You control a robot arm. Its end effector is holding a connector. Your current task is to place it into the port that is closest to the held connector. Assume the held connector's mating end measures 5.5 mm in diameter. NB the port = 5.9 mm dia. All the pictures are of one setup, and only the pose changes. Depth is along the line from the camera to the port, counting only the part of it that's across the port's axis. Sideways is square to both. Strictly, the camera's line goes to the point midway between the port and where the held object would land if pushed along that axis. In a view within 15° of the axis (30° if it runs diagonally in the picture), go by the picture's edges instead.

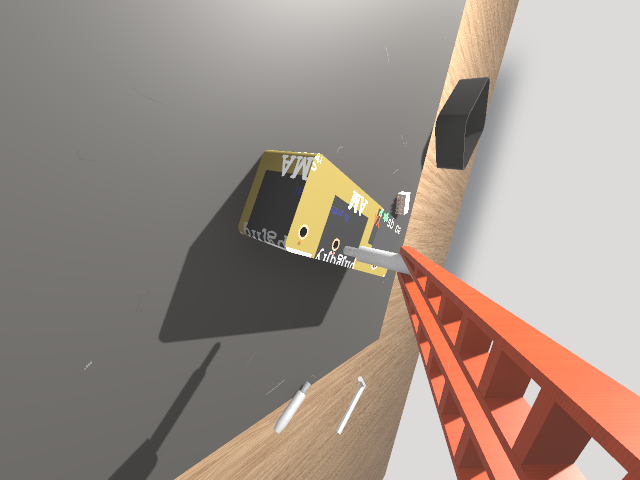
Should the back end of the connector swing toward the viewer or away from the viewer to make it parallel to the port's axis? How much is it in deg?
1 degree away
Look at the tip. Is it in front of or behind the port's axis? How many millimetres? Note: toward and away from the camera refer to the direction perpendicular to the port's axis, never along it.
3.5 mm in front
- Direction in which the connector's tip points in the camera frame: [-0.79, -0.18, 0.59]
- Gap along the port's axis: 9.6 mm

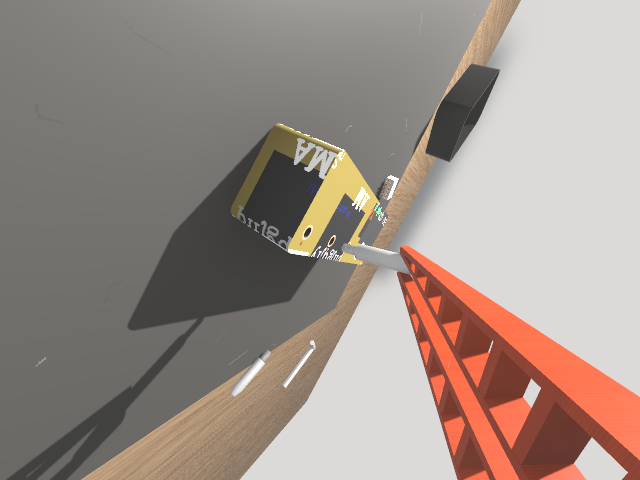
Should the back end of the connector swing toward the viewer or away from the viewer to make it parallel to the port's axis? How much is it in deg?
9 degrees away
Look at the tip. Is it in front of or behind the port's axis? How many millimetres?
1.3 mm behind
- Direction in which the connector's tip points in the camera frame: [-0.83, -0.22, 0.51]
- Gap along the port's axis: 8.0 mm

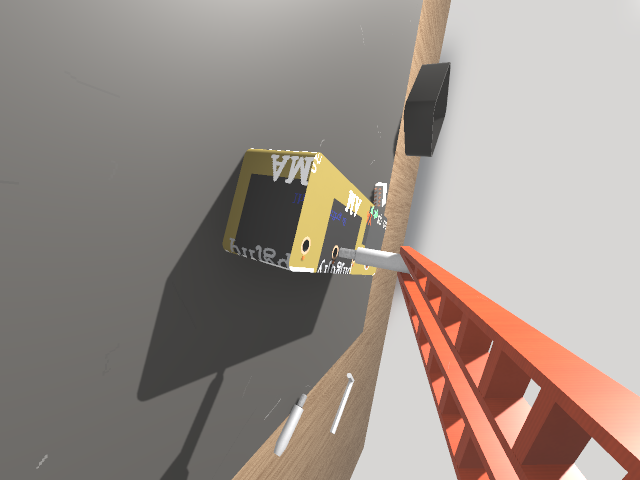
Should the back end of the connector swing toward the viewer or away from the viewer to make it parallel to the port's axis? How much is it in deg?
7 degrees toward
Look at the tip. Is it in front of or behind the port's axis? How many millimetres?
1.6 mm behind
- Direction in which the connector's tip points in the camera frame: [-0.93, -0.15, 0.34]
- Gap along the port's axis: 1.6 mm

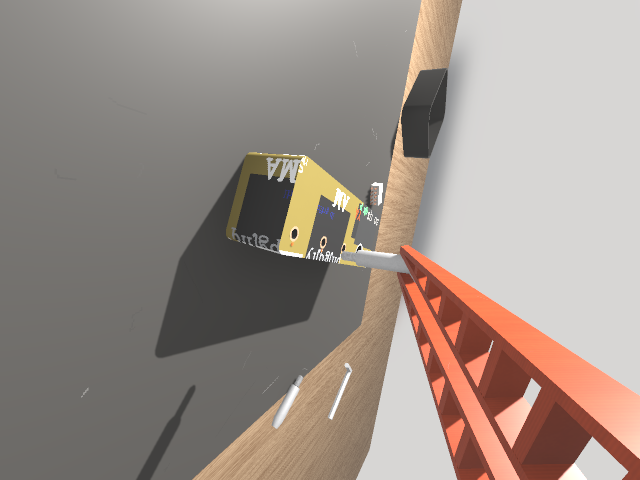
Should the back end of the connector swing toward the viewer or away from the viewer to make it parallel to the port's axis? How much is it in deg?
4 degrees away
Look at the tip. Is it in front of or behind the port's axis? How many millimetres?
7.1 mm in front
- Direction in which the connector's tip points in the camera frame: [-0.84, -0.09, 0.53]
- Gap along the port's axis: 18.6 mm

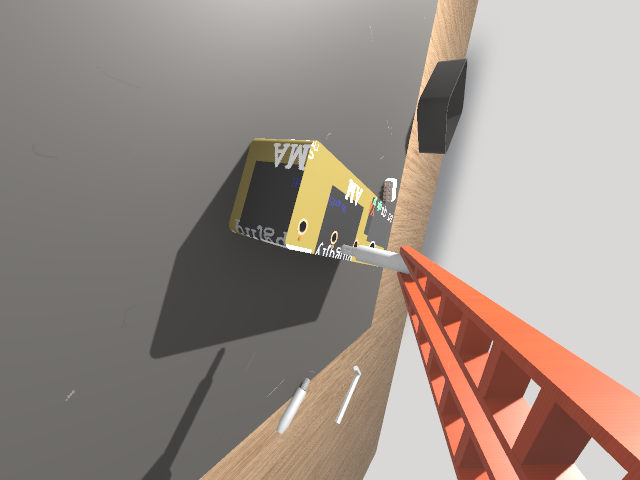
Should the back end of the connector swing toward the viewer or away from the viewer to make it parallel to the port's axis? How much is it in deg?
2 degrees toward
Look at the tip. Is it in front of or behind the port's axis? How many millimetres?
0.1 mm in front
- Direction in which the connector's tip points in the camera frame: [-0.86, -0.20, 0.48]
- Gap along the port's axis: 7.0 mm

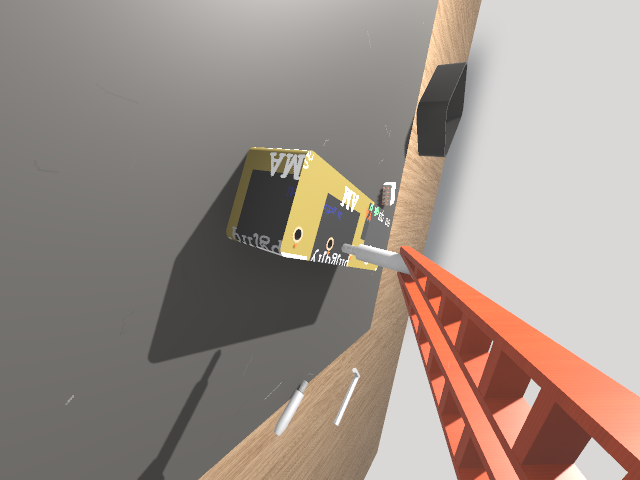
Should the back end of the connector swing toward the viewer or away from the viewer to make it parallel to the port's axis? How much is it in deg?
0 degrees
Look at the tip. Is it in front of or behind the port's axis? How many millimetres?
0.0 mm
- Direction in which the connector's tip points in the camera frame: [-0.83, -0.22, 0.51]
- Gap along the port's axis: 9.3 mm

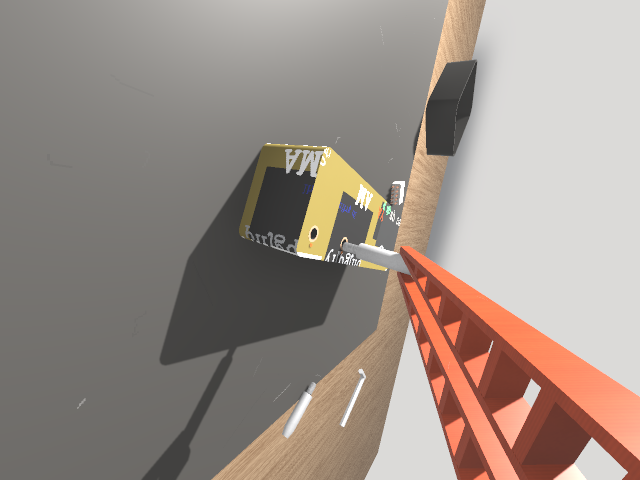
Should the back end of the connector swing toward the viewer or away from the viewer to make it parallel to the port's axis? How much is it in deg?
1 degree away
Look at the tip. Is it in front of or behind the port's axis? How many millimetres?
0.3 mm behind
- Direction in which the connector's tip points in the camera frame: [-0.81, -0.24, 0.53]
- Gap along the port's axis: 0.2 mm

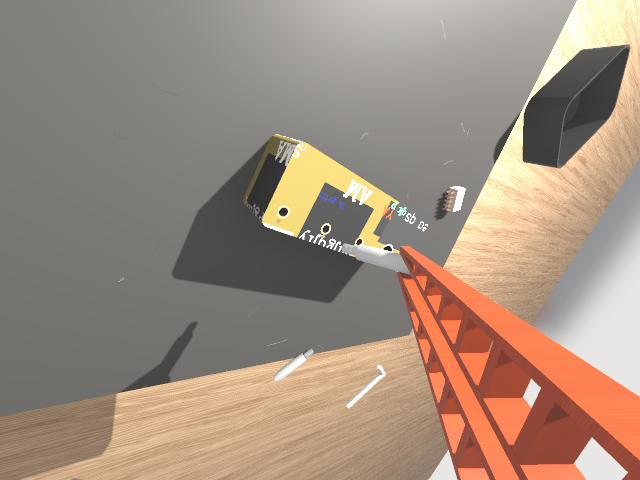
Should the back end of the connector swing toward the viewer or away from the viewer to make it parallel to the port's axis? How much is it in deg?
17 degrees toward
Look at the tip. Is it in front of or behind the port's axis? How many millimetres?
2.8 mm in front
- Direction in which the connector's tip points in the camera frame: [-0.83, -0.22, 0.51]
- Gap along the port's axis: 26.8 mm
